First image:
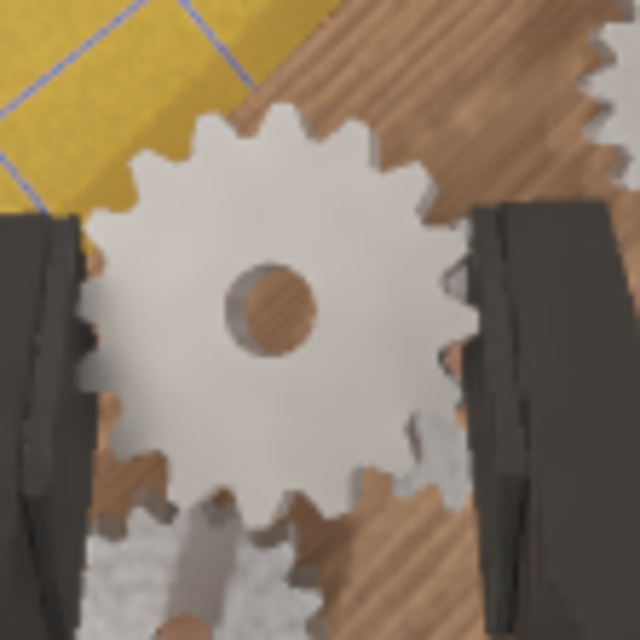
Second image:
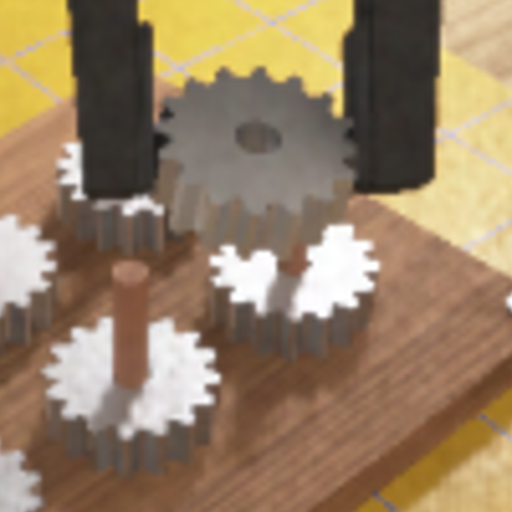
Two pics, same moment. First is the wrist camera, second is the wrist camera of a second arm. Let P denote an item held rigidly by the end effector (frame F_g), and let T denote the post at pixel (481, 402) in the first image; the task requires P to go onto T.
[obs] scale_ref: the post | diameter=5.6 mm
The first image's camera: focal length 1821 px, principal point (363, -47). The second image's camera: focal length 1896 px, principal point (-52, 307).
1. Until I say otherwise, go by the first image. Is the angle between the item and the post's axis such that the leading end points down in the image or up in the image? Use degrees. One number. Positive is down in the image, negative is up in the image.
8

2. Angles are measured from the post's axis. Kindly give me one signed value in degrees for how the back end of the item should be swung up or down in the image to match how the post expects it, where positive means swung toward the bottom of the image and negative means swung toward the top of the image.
+8°

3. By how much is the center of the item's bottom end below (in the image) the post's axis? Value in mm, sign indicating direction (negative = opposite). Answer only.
-11

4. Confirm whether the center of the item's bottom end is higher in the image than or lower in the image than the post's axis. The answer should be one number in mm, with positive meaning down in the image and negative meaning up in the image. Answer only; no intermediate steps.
-11

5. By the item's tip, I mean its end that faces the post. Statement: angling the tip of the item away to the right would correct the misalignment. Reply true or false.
false

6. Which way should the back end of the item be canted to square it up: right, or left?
It should be canted right.

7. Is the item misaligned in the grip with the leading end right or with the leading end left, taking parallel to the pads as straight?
right
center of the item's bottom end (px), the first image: (288, 312)
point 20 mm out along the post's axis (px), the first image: (505, 446)
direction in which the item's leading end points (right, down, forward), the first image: [0.09, 0.21, 0.97]
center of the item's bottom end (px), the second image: (246, 185)
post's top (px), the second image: (130, 271)
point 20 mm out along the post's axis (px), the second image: (129, 169)
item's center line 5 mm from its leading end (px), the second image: (252, 161)
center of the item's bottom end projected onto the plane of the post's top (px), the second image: (240, 319)
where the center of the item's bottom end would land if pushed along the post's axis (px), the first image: (292, 277)
